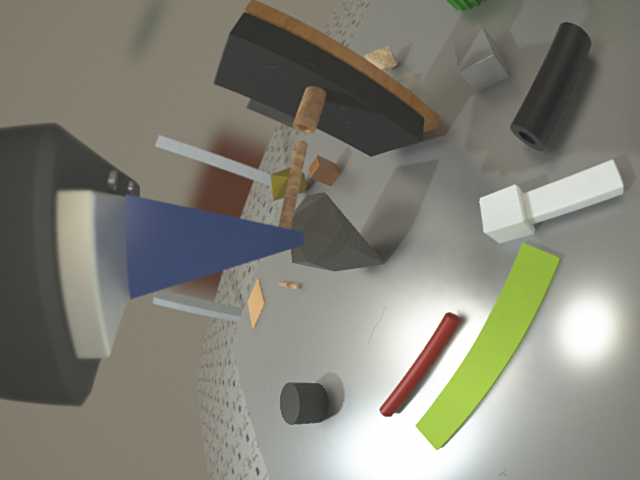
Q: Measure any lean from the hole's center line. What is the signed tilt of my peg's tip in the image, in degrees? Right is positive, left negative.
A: -4.1°
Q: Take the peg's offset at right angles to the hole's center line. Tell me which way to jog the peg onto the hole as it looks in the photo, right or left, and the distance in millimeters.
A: Left, 1.4 millimeters
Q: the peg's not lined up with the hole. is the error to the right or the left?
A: to the right
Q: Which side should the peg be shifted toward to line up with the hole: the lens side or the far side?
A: the far side
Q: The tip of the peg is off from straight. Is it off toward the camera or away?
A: away
